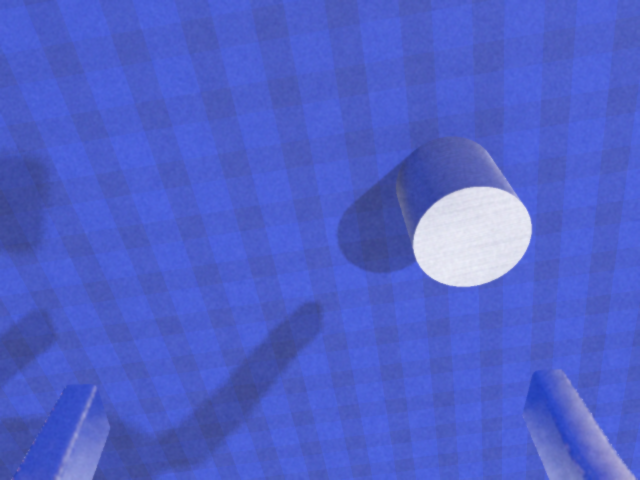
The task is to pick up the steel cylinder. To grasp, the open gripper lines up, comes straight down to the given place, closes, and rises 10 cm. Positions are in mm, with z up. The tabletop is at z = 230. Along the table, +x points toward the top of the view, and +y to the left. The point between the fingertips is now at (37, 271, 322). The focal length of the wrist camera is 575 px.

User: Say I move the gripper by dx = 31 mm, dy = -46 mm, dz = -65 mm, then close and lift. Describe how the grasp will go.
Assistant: It slips out as the fingers close.
